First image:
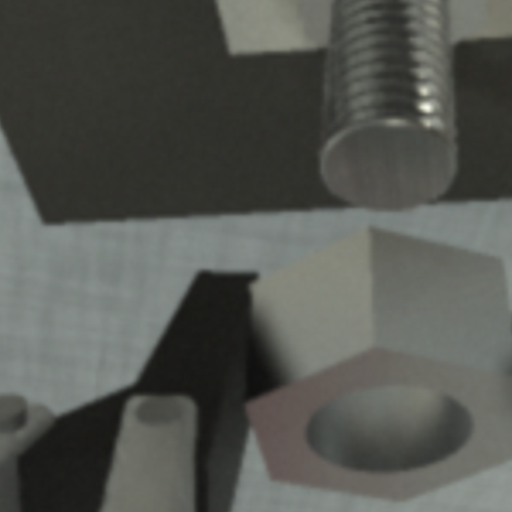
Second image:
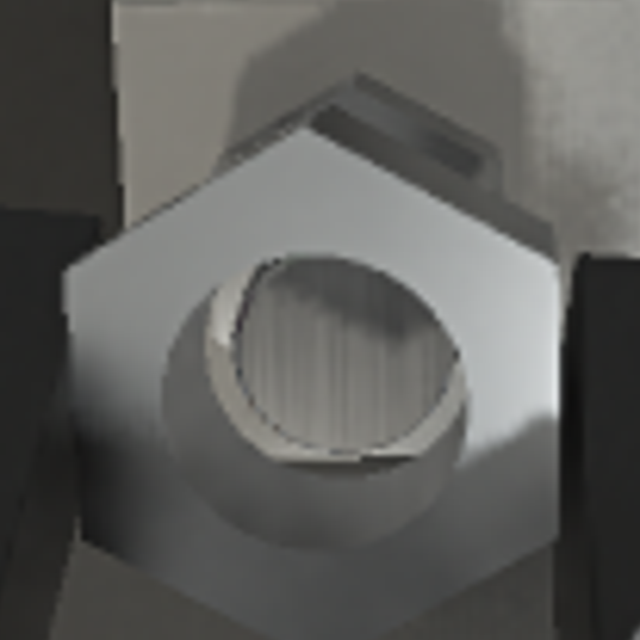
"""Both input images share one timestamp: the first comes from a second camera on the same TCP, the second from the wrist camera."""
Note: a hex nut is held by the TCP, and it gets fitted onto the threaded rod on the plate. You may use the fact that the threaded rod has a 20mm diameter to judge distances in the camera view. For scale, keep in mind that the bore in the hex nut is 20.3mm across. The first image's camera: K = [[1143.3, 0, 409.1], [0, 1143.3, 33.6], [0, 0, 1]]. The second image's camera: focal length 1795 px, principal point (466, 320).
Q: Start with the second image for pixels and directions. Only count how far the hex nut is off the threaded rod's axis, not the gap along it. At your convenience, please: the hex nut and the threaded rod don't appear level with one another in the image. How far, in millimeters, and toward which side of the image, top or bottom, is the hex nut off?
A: Toward the top, 5.7 mm

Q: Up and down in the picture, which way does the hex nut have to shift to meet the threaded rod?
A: Down

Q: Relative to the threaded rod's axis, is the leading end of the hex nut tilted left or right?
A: Right

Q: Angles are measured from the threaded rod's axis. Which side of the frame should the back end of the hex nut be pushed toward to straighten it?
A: Right

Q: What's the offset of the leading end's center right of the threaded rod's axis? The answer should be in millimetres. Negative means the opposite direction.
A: 0.6

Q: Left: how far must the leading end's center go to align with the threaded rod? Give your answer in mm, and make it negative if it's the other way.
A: 0.6

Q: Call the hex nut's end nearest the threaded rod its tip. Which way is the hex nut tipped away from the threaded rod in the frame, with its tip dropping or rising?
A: dropping

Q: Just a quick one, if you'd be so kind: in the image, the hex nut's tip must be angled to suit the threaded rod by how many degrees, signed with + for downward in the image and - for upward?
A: -2.1°
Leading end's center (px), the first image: (383, 311)
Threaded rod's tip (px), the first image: (387, 169)
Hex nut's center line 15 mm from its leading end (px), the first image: (389, 416)
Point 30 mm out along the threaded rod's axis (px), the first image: (384, 350)
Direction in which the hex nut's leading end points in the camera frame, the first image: [-0.06, -0.67, 0.74]
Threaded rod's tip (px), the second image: (343, 352)
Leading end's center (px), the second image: (340, 348)
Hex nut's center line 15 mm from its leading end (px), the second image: (318, 398)
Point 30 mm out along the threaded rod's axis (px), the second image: (326, 461)
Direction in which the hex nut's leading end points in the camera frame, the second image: [0.03, -0.21, 0.98]
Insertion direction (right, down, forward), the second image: [-0.03, -0.24, 0.97]
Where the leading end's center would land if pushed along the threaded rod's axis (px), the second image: (350, 289)
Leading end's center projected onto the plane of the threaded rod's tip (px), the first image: (386, 196)
